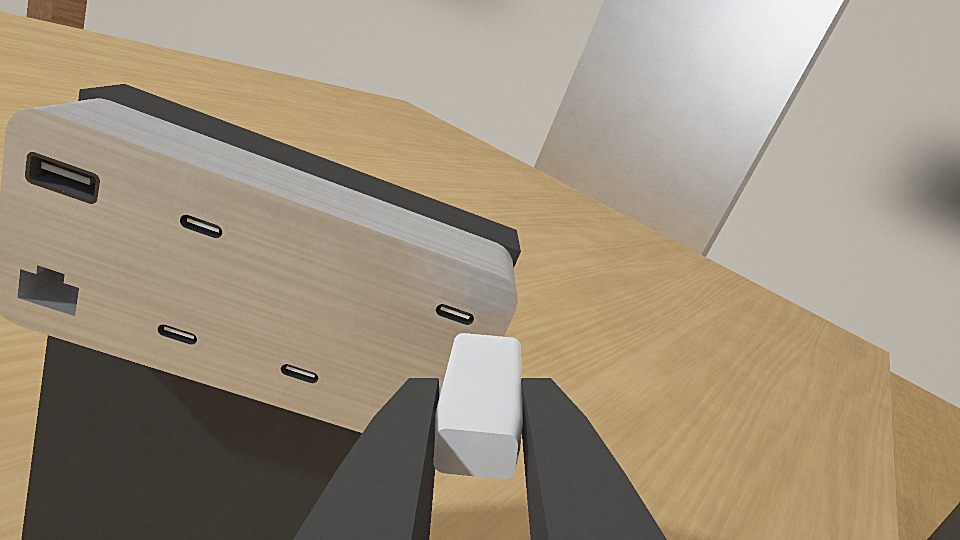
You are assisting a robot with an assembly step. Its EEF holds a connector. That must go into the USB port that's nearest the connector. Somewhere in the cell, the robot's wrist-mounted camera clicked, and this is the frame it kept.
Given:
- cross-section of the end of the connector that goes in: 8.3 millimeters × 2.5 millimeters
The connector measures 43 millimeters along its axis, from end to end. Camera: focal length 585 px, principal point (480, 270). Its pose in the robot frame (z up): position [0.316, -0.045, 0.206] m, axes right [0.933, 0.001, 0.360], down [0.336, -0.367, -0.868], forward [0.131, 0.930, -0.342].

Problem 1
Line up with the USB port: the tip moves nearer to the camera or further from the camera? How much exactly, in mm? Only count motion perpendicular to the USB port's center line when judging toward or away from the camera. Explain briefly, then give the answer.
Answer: Tip at (488, 340), USB port at (454, 314)
Gap along the axis ≈ 6.1 mm
Pushed straight in, it lands at (487, 326)
Its miss has a component of 11.5 px further from the camera
Scale that way ≈ 4.04 px/mm
Offset = 11.5 / 4.04 = 2.8 mm
Answer: Nearer, 2.8 mm
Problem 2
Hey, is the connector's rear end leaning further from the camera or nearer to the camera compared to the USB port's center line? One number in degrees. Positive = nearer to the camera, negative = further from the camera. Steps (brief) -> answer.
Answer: If it were straight, the connector would be seen about 28° from end-on
It's seen about 22° from end-on
Its rear end leans 28 - 22 = 6° nearer to the camera, so its tip points further from the camera
Answer: 6
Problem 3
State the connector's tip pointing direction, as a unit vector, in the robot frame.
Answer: [0.09, 0.99, -0.08]
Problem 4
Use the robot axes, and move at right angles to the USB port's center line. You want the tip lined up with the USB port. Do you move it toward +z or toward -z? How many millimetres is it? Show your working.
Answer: Move to the right ≈ -7.4 mm, along [0.94, 0.00, 0.33]
Move further from the camera ≈ -2.8 mm, along [0.33, 0.00, -0.94]
z: -7.4 × 0.33 + -2.8 × -0.94 = 0.2 mm
Answer: +z, 0.2 mm
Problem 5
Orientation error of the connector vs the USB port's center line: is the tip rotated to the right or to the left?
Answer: Right
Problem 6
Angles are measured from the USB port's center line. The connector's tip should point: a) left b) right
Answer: a
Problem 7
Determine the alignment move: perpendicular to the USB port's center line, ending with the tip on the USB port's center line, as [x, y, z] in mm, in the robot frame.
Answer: [-7.9, 0.0, 0.2]
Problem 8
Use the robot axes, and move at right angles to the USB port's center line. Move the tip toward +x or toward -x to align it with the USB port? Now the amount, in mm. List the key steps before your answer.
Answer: Move to the right ≈ -7.4 mm, along [0.94, 0.00, 0.33]
Move further from the camera ≈ -2.8 mm, along [0.33, 0.00, -0.94]
x: -7.4 × 0.94 + -2.8 × 0.33 = -7.9 mm
Answer: -x, 7.9 mm
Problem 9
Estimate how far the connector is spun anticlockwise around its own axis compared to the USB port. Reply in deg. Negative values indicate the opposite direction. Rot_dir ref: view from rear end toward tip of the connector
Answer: 17
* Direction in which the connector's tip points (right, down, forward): [0.06, -0.27, 0.96]
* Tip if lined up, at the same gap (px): (453, 327)
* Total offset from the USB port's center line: 7.9 mm
